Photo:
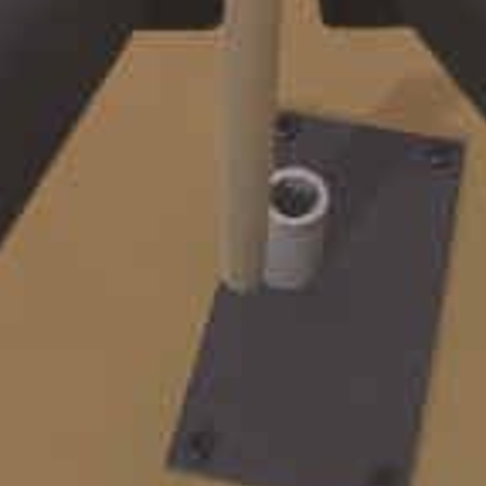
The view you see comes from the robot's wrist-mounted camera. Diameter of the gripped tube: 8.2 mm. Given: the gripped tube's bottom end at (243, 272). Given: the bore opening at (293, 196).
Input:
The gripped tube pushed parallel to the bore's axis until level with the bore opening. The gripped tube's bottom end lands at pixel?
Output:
(242, 298)
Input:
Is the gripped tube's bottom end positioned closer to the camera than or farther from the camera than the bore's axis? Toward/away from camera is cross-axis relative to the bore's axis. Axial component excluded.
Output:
closer
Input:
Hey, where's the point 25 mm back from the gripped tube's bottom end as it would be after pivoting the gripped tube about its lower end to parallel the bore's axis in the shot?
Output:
(245, 202)
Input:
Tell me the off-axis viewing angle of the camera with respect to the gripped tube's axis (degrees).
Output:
28.0
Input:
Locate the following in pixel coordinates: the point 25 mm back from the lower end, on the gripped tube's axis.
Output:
(245, 202)
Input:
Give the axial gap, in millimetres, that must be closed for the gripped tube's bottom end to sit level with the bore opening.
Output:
10.7 mm
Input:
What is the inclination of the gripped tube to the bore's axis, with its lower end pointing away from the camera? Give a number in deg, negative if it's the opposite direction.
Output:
0.0
